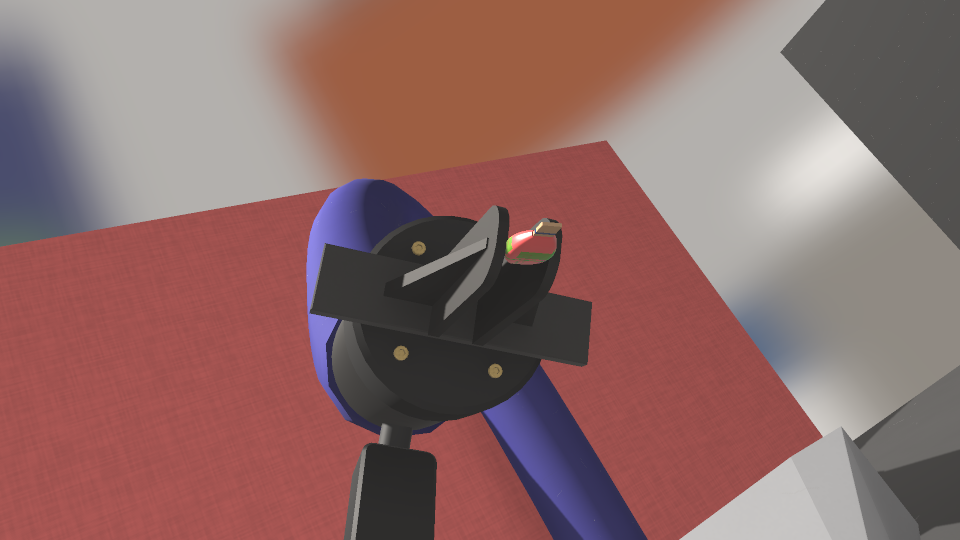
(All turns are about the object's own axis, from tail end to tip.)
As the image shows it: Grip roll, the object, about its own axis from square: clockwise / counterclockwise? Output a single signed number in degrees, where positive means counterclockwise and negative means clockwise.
7.4
